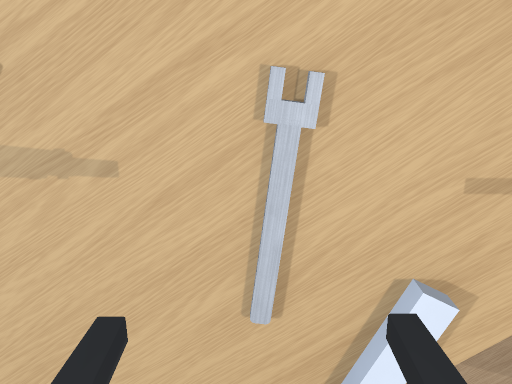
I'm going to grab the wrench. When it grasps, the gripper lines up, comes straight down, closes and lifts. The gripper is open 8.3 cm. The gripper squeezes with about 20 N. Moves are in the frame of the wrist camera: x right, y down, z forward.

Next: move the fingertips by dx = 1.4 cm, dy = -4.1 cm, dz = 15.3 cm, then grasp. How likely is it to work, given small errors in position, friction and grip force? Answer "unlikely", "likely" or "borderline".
borderline

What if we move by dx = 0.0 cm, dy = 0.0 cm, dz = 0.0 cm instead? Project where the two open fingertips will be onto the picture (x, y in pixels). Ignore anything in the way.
(126, 329) and (386, 326)

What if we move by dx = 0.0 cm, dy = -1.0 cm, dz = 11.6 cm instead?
(185, 250) and (327, 248)

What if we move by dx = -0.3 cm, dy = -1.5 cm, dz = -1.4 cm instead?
(102, 291) and (391, 288)

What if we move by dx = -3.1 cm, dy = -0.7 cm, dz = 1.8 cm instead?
(55, 295) and (286, 293)

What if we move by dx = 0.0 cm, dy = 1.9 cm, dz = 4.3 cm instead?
(157, 341) and (355, 339)

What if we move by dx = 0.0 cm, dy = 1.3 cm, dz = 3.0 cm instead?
(149, 338) and (363, 336)

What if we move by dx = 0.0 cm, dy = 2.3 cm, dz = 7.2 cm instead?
(170, 329) and (342, 327)
